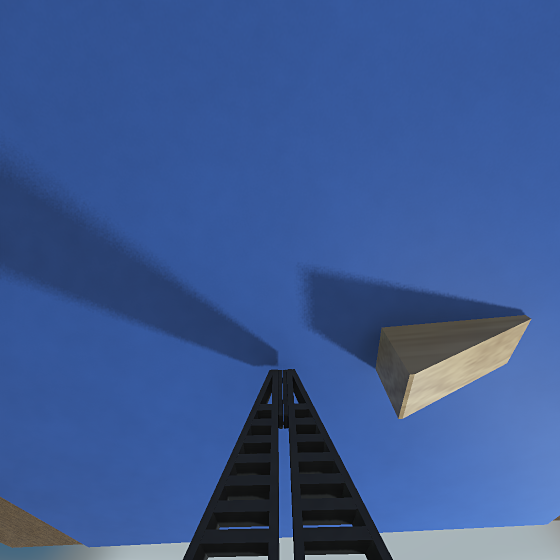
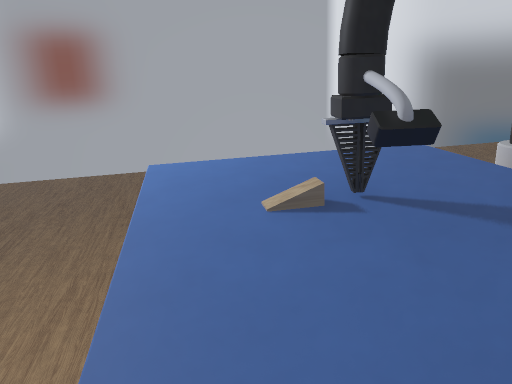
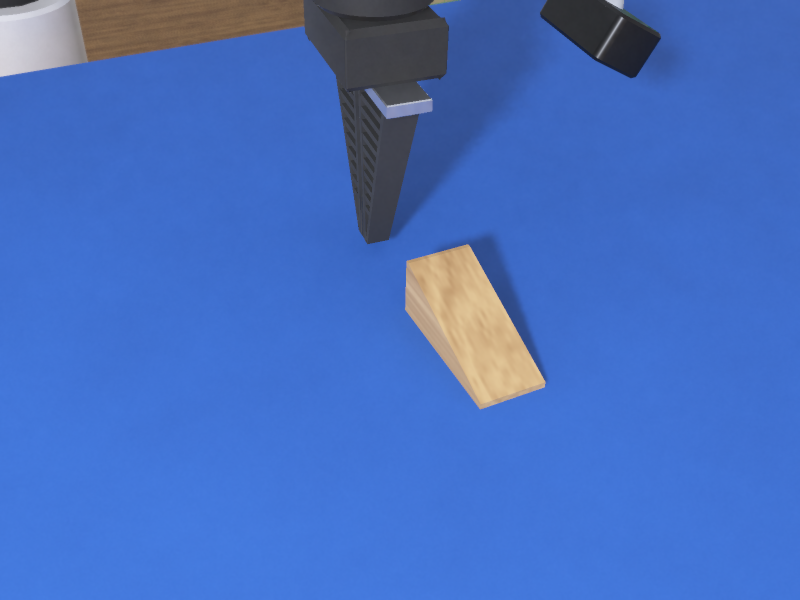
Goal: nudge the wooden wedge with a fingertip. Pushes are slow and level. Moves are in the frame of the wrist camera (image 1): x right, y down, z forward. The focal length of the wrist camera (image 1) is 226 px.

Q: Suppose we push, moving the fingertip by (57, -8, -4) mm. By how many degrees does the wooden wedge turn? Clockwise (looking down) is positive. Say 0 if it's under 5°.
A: 0
